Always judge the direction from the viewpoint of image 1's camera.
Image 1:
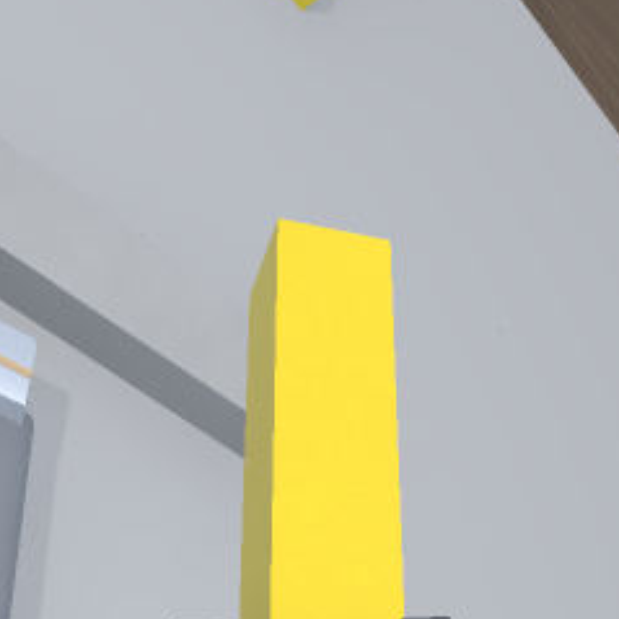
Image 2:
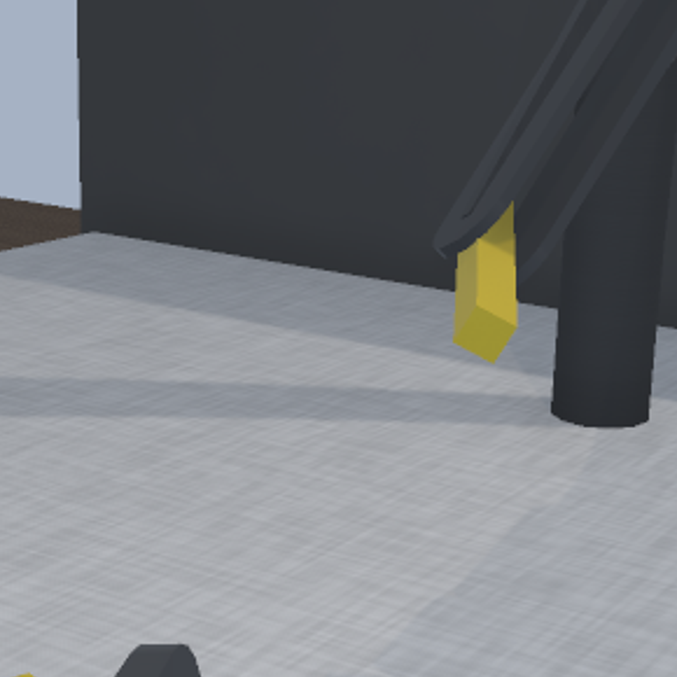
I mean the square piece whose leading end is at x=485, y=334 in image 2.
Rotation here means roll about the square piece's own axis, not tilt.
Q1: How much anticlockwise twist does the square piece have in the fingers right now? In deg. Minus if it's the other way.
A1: -17
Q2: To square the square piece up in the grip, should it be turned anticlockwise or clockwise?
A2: anticlockwise
